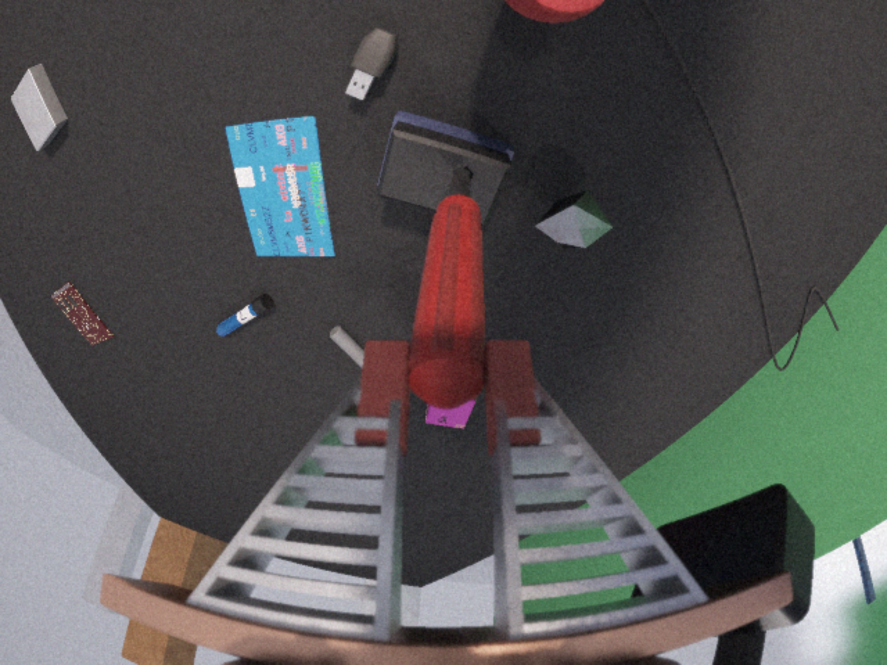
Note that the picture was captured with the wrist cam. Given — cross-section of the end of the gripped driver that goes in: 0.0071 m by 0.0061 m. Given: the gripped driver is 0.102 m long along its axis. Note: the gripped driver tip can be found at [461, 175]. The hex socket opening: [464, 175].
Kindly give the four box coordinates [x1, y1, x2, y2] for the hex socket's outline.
[454, 166, 473, 183]
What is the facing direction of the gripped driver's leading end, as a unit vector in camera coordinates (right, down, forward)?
[0.06, -0.70, 0.71]
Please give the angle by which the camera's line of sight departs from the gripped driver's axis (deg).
22°
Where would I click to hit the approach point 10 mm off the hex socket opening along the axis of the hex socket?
[463, 184]
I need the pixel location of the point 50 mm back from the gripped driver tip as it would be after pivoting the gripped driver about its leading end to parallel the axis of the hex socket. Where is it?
[456, 242]
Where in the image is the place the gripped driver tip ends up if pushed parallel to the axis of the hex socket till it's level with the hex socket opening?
[461, 168]
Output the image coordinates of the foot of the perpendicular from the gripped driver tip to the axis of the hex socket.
[463, 181]
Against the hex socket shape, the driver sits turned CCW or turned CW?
CCW
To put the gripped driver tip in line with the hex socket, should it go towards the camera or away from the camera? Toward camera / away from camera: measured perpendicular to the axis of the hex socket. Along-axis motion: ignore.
Away
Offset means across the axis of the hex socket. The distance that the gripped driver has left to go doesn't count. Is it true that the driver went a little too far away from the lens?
No
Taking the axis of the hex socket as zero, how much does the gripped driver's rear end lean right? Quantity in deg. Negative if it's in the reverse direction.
0
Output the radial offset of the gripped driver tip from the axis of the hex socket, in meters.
0.003 m
